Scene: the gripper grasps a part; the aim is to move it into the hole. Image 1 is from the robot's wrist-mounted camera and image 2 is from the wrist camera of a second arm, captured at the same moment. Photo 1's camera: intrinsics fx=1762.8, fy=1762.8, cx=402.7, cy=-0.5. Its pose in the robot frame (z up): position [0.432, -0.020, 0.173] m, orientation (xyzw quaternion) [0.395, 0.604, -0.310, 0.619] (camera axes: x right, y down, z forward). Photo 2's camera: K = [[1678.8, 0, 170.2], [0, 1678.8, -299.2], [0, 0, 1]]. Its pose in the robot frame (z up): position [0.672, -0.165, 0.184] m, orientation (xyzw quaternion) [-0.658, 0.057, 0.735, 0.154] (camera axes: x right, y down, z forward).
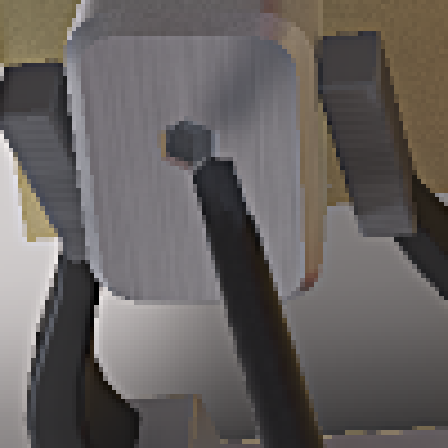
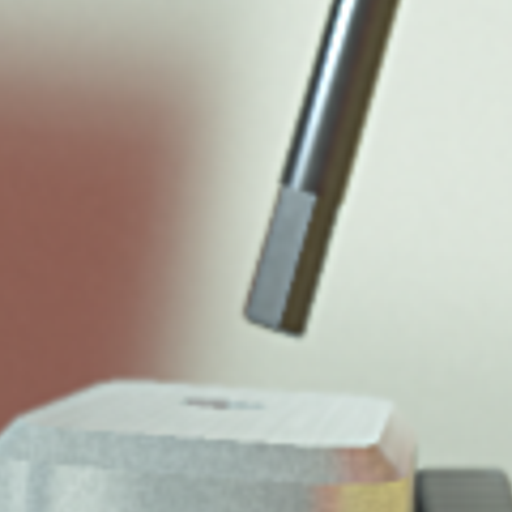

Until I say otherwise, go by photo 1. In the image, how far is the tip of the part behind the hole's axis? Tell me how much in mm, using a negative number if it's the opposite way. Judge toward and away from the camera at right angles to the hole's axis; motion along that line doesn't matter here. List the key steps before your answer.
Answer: Photo 1: tip at (215, 174), hole at (188, 145)
Photo 2: tip at (271, 329), hole at (222, 404)
Let g be the gap along the axis, d the offset away from photo 1's camera, and s the offset to the right in photo 1
s ≈ 3.3 mm
In photo 1 it looks 2.4 mm out along the axis: 0.59 g + 0.81 d - 0.01 s = 2.4
In photo 2 it looks 5.3 mm out along the axis: 1.0 g - 0.09 d - 0.03 s = 5.3
Solving: g = 5.3 mm, d = -0.9 mm
Answer: -0.9
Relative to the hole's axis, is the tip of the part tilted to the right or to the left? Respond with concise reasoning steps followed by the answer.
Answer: Tip at (215, 174)
30 mm back along its center line: (267, 359)
If it were straight, that would be at (180, 370)
The difference has a component of 84.0 px to the right
At about 11.03 px/mm, that's 84.0 / 11.03 = 7.6 mm
Its tail end leans asin(7.6 / 30) = 15° that way, so its tip points to the left
Answer: left
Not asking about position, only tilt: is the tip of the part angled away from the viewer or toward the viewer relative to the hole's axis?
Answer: away
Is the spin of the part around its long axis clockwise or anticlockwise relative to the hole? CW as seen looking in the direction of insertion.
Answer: anticlockwise
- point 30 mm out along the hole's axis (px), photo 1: (150, 331)
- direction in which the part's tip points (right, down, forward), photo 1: [-0.25, -0.48, 0.84]
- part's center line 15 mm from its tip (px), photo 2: (329, 129)
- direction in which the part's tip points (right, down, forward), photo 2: [-0.31, 0.92, -0.26]
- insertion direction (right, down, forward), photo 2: [-0.05, 0.95, -0.30]
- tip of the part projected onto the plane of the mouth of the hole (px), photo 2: (269, 407)
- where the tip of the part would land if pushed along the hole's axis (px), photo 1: (220, 145)
